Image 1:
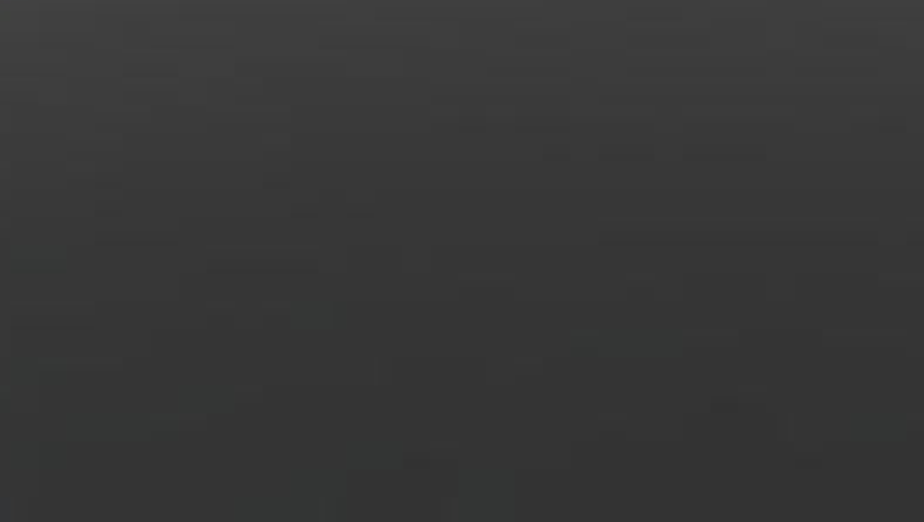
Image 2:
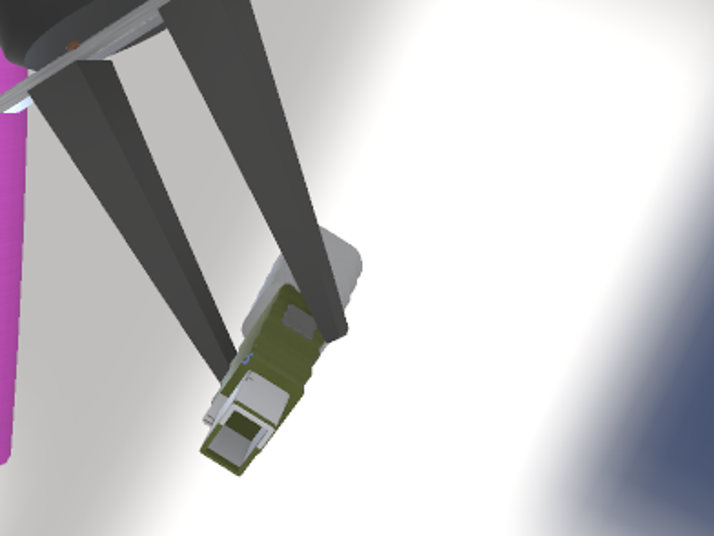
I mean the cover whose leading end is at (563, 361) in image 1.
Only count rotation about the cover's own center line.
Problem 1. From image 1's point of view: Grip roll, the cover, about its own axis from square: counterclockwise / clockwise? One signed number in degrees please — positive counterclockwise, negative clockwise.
-26
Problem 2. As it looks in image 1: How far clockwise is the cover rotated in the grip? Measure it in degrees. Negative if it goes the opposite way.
26
